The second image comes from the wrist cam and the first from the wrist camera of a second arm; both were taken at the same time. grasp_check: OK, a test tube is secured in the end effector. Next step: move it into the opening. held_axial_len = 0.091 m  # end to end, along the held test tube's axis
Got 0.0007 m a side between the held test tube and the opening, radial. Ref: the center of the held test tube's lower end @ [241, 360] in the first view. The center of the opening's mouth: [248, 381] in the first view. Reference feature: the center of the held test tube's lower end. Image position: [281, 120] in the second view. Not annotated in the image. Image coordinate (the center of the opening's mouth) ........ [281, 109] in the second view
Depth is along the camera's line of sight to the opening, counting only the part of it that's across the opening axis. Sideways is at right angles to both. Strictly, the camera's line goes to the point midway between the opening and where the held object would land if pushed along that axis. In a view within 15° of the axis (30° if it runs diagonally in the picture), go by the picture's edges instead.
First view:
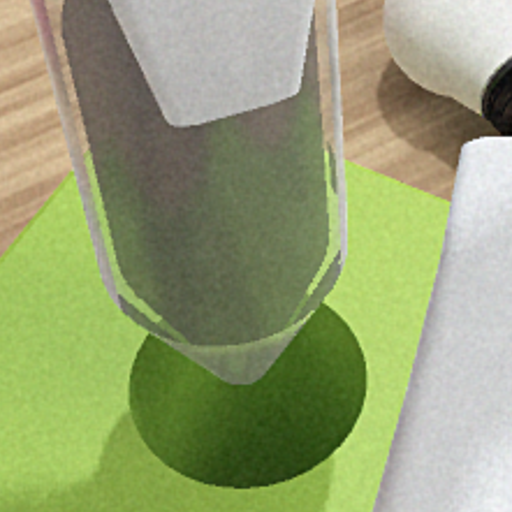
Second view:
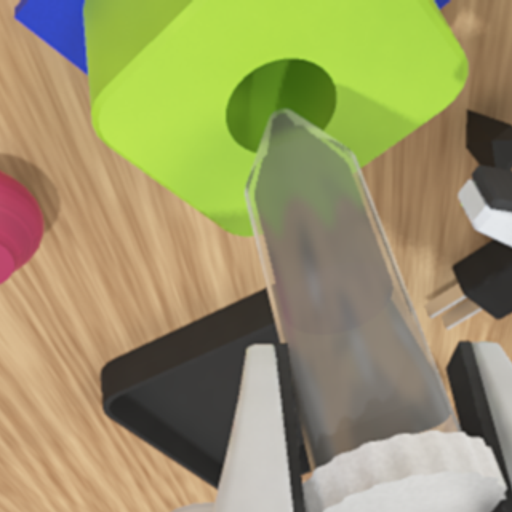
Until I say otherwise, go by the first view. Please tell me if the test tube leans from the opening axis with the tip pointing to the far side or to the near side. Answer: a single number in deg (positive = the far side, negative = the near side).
0
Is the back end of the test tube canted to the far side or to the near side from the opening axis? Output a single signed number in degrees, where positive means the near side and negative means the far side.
0
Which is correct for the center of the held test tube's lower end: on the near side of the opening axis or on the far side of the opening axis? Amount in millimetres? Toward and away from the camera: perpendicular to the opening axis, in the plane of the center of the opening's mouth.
0 mm
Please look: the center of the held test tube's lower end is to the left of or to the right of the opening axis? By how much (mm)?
0 mm
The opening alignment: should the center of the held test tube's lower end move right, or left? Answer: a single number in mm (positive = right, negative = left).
0
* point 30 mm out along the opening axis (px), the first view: [220, 200]
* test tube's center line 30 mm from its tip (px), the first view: [212, 173]
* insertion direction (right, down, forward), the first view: [0.01, 0.61, 0.79]
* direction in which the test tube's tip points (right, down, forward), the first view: [0.01, 0.61, 0.79]
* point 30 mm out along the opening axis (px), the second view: [311, 206]
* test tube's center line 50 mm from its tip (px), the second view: [338, 300]
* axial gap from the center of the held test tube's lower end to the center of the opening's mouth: 3 mm
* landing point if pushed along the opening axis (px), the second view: [278, 110]
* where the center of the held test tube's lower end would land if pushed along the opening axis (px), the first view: [244, 378]
